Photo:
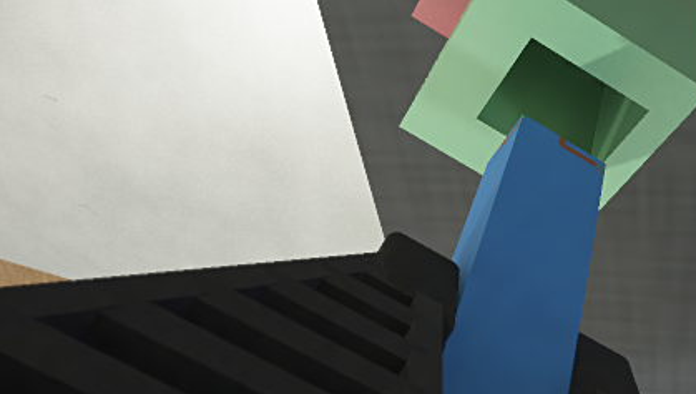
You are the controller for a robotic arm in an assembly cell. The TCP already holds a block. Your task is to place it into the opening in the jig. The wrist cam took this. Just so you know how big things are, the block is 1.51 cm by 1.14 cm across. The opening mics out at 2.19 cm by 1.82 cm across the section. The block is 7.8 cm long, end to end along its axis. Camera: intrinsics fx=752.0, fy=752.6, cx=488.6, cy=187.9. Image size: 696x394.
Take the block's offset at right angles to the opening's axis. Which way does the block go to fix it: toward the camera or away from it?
Toward the camera, 4 mm.

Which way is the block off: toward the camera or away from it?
Away from the camera, 4 mm.
